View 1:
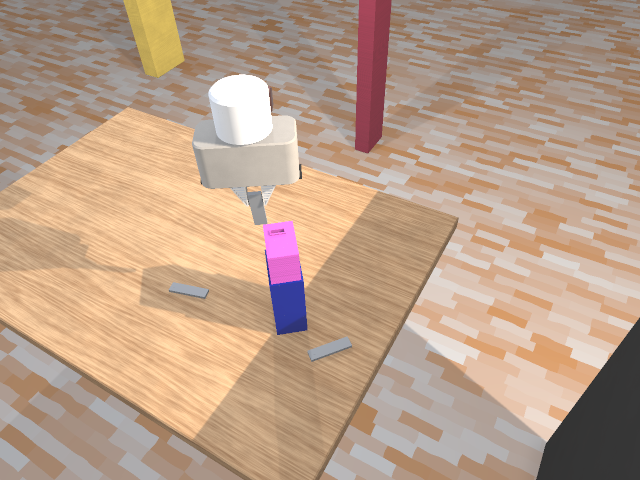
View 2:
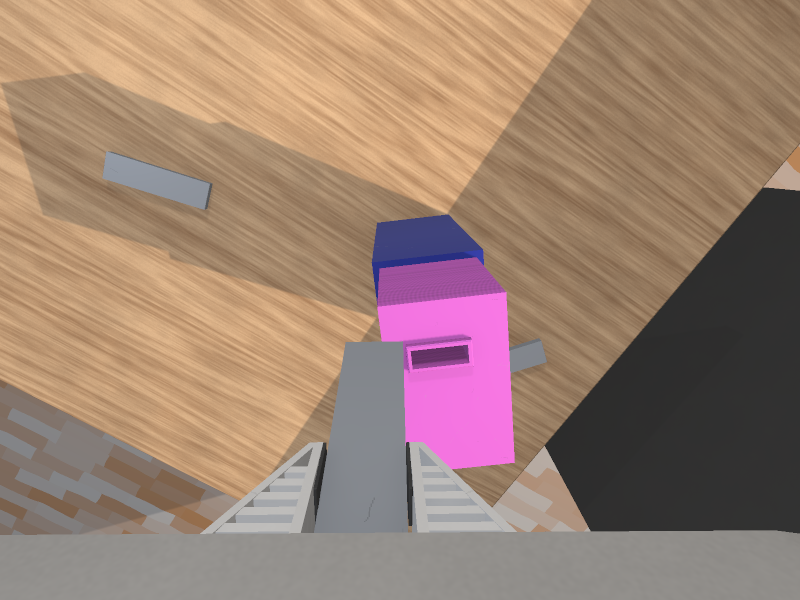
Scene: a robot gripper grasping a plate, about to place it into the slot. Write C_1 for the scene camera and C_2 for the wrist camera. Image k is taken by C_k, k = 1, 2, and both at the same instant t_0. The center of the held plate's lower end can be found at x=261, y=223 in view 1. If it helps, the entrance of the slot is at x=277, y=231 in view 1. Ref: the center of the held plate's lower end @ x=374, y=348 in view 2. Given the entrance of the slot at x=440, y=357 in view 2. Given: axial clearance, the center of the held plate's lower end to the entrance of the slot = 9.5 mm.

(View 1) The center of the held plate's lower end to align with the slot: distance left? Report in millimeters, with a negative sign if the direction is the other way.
-20.0
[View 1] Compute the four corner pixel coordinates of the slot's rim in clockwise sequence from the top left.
x=270, y=230, x=283, y=228, x=284, y=231, x=270, y=233
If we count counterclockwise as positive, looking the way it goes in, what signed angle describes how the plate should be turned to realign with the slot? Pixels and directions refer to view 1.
5°
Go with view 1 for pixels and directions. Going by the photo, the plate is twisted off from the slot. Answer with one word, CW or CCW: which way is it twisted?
CW
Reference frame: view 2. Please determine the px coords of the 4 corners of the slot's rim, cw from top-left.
x=410, y=351, x=468, y=344, x=469, y=363, x=412, y=369
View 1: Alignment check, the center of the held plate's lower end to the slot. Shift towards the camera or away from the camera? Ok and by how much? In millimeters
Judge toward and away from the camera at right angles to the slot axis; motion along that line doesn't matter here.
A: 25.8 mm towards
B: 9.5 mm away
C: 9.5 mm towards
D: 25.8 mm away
C
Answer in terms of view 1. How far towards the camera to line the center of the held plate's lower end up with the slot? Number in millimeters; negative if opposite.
9.5
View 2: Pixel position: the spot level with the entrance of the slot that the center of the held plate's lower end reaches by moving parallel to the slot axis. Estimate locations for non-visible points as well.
x=375, y=336
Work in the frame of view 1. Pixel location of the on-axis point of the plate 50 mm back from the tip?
x=255, y=200
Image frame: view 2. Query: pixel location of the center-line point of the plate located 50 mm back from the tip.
x=365, y=482
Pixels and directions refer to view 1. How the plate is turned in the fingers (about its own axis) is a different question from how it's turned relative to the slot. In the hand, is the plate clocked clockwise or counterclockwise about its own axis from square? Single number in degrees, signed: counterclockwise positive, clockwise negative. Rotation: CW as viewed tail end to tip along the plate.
2
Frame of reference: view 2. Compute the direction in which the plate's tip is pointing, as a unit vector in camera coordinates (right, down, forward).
[0.01, -0.46, 0.89]
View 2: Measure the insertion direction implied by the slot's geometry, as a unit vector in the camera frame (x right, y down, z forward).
[-0.01, -0.29, 0.96]
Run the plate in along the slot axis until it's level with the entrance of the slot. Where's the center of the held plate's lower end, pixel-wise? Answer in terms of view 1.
x=261, y=228
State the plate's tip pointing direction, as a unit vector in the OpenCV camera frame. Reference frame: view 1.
[0.04, 0.54, 0.84]
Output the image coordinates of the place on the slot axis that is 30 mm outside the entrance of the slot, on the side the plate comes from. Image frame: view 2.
x=452, y=403
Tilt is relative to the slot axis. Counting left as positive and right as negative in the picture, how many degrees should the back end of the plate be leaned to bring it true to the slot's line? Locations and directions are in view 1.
-2°
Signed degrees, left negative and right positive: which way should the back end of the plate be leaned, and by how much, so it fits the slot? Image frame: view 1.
+2°
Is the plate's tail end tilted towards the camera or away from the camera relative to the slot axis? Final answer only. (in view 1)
towards
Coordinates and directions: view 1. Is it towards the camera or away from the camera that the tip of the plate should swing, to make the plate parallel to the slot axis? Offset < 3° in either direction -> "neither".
towards
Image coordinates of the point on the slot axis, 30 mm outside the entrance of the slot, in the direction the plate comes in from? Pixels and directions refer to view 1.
x=275, y=214
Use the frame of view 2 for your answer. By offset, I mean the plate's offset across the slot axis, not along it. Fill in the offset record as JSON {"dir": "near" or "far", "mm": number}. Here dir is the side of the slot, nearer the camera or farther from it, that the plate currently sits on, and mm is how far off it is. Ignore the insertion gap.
{"dir": "near", "mm": 9.4}
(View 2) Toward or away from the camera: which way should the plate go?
Away from the camera
